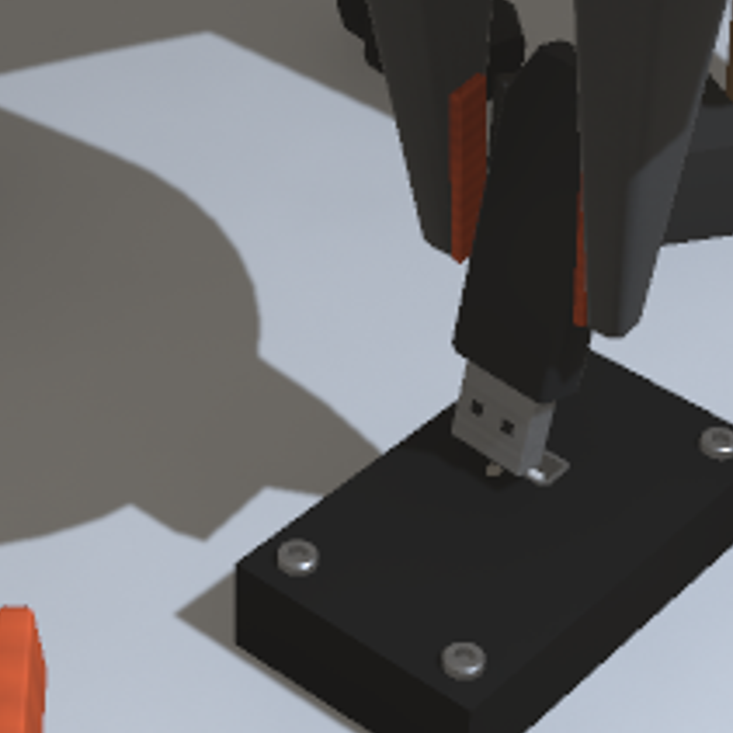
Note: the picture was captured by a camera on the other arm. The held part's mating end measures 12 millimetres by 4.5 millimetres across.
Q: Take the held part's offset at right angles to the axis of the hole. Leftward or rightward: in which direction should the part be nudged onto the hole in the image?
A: Rightward
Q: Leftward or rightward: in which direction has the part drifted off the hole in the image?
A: Leftward
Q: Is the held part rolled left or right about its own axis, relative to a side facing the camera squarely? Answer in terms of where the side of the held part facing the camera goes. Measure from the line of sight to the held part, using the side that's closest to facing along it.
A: Left
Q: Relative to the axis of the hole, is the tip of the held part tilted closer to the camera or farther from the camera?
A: Closer
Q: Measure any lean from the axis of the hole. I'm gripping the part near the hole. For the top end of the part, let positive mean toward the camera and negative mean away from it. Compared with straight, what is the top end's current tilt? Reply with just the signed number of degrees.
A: -8
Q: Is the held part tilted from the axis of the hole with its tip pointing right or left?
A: Left
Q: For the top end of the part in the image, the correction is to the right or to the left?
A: left
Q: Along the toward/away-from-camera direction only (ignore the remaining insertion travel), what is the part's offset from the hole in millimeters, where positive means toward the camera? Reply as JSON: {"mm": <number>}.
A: {"mm": 4.4}
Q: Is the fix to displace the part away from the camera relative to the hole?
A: Yes
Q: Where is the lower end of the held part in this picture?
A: (494, 450)
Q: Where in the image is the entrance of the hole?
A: (517, 453)
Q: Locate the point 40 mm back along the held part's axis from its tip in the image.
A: (562, 161)
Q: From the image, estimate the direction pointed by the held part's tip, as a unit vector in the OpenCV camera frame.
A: [-0.16, 0.73, 0.66]
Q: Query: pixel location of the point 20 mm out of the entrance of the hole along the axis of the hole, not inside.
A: (534, 328)
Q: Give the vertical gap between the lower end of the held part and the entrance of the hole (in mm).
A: 3.6 mm
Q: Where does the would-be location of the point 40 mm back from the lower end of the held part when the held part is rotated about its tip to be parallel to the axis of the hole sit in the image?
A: (528, 179)
